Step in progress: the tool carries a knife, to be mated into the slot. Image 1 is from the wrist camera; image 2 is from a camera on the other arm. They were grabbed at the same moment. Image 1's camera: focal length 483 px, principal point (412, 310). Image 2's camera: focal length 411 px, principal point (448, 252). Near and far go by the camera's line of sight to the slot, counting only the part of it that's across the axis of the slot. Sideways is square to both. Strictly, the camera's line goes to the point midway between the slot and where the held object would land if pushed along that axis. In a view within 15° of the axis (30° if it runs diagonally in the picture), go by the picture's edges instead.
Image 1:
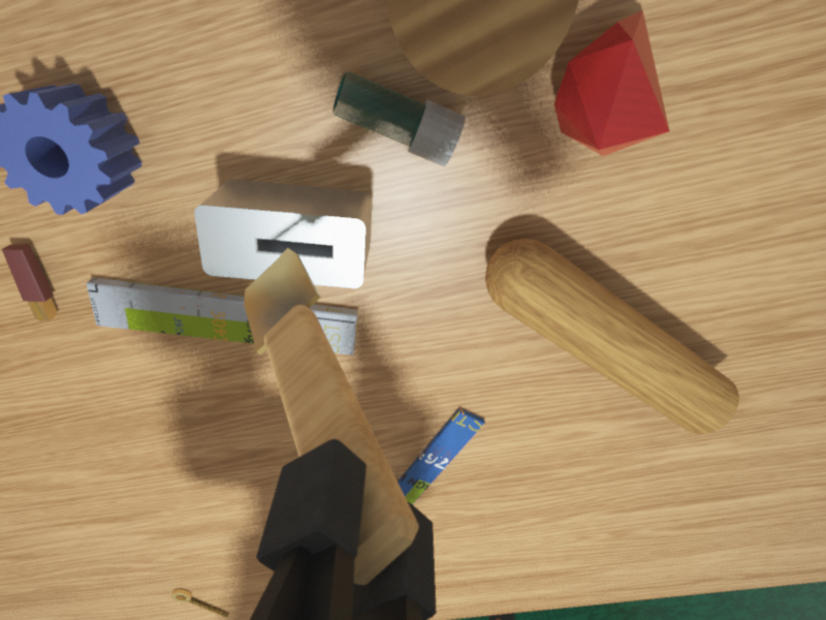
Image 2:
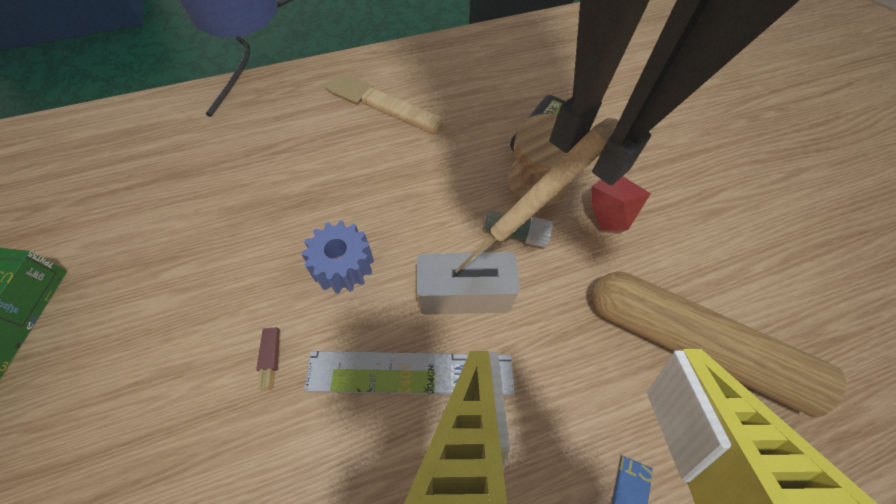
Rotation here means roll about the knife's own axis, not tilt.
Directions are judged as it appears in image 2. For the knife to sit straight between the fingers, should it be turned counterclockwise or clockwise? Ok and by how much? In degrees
3.9 degrees clockwise
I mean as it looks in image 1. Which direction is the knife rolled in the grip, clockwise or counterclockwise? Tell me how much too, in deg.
3.9 degrees counterclockwise
